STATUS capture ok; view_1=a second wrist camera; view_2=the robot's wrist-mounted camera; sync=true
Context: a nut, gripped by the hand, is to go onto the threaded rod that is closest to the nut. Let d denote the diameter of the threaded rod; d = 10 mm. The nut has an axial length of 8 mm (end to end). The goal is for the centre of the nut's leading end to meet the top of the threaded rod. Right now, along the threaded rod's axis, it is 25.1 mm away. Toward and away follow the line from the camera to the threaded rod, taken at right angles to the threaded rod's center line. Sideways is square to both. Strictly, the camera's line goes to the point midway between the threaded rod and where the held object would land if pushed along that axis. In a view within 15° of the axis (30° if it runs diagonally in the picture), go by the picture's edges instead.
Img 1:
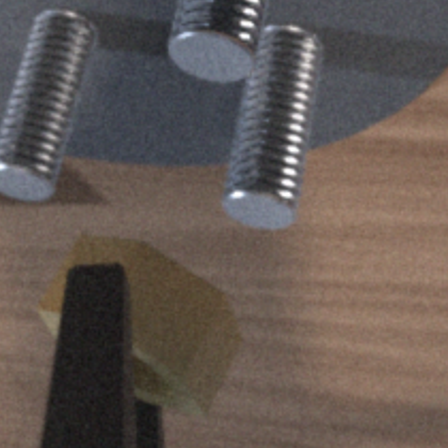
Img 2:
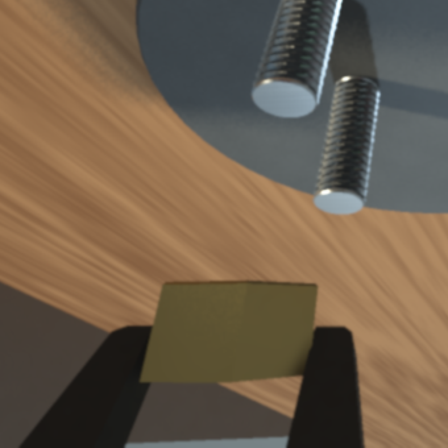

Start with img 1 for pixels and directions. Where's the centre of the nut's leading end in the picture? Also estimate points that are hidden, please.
[162, 283]

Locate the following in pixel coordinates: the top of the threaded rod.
[211, 59]

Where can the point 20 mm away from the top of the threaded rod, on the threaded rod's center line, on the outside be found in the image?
[173, 230]

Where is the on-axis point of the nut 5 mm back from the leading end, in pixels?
[138, 329]

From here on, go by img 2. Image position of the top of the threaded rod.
[284, 100]

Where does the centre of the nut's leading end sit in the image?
[240, 284]

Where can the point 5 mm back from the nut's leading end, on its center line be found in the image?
[231, 336]

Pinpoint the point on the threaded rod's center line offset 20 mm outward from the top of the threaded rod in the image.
[246, 238]

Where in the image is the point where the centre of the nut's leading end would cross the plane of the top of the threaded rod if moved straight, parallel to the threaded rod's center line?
[289, 100]

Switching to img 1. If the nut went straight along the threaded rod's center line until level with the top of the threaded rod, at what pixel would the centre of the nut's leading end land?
[211, 62]

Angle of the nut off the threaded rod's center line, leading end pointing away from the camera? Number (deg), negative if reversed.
-4

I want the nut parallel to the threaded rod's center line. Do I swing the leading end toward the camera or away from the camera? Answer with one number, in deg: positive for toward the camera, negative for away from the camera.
-4

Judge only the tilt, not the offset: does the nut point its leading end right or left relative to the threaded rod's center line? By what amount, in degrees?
15° right

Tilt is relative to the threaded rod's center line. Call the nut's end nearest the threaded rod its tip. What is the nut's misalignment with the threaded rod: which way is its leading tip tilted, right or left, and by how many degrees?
Right, 15 degrees

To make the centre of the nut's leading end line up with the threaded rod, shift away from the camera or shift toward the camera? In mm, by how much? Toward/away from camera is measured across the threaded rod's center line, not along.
0.8 mm toward

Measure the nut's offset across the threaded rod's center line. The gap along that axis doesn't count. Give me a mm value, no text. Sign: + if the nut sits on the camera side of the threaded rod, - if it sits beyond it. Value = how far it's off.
-0.8

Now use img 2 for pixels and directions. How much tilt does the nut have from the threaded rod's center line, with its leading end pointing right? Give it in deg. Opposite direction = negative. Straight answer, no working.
-6
